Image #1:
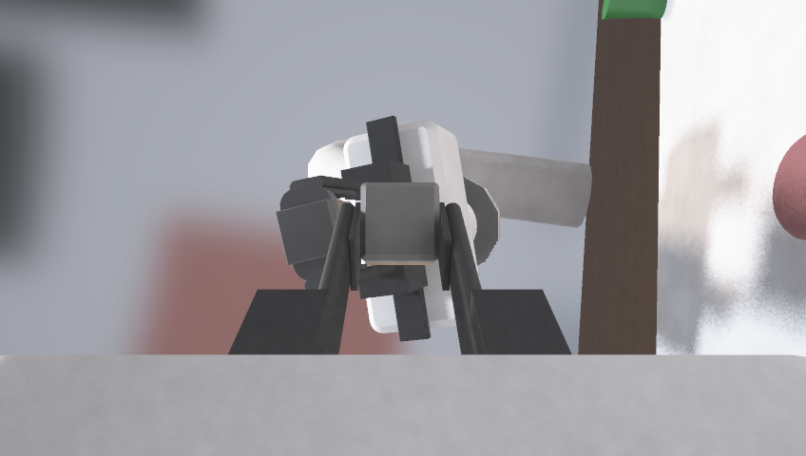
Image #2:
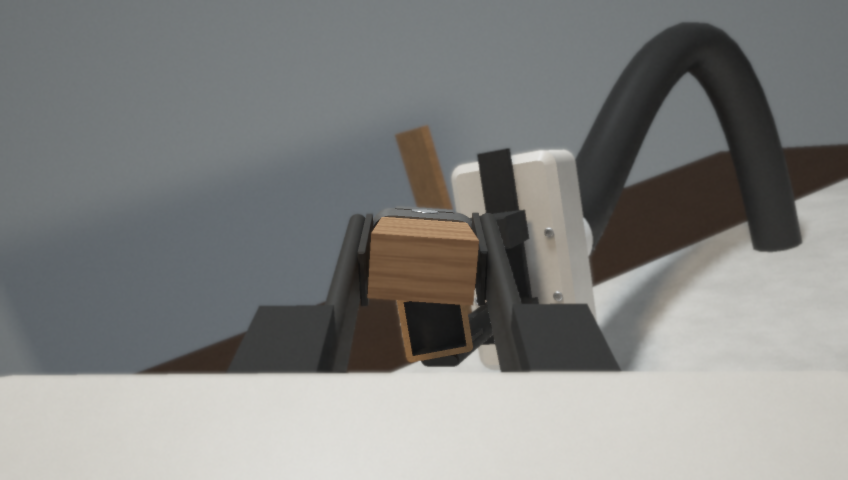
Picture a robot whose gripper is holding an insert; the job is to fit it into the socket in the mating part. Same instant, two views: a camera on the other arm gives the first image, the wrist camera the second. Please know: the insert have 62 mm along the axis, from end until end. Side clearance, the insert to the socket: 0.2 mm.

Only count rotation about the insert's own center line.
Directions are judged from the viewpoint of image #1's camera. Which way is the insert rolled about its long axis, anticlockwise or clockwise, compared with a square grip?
anticlockwise

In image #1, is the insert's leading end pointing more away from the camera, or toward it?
toward

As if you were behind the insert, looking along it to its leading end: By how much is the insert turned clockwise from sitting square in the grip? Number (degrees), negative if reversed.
4
